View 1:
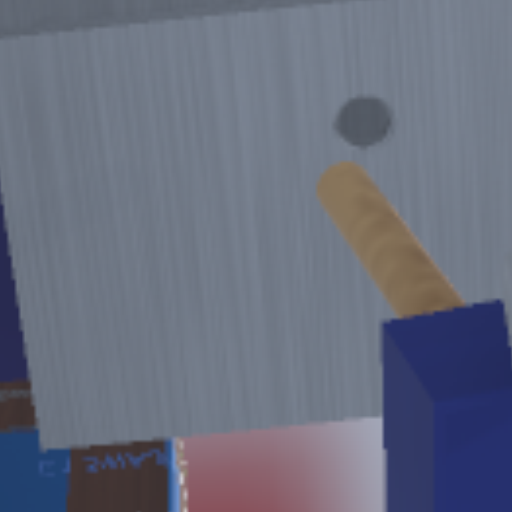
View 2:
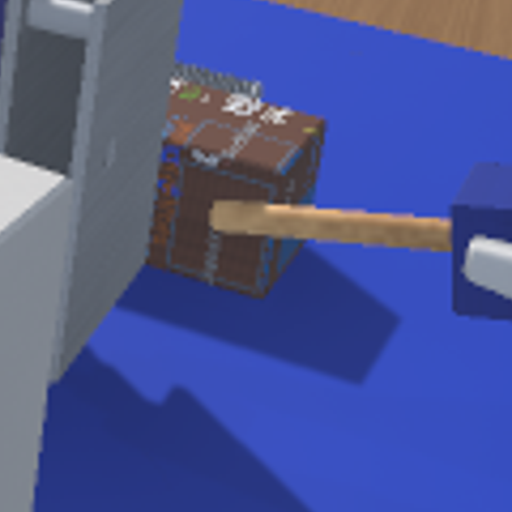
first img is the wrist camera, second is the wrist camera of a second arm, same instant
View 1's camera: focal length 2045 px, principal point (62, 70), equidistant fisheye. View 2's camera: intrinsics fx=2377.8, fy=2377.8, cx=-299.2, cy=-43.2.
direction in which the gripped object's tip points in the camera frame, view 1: [-0.17, -0.36, 0.92]
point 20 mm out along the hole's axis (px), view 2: (246, 190)
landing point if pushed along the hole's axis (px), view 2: (99, 183)
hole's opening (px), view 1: (364, 124)
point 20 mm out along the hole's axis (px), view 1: (392, 234)
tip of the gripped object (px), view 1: (343, 187)
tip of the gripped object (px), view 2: (216, 215)

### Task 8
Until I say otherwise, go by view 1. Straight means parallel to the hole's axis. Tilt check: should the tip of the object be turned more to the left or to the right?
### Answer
right

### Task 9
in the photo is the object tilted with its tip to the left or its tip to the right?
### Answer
left

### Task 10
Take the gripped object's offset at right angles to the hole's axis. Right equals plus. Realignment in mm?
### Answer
2.9 mm
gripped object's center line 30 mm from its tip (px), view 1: (477, 375)
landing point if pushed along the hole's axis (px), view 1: (323, 97)

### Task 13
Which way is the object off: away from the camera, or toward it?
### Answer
toward

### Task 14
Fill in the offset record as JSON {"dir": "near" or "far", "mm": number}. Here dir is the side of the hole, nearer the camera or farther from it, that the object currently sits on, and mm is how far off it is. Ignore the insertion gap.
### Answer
{"dir": "near", "mm": 3.4}
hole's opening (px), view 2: (109, 154)

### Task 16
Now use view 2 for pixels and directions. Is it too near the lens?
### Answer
Yes

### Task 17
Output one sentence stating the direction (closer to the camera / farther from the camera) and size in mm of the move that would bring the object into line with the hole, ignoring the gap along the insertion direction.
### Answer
Move it 1.1 mm farther from the camera.

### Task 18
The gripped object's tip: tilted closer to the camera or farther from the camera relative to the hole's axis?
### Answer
farther

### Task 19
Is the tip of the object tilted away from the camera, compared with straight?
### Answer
Yes
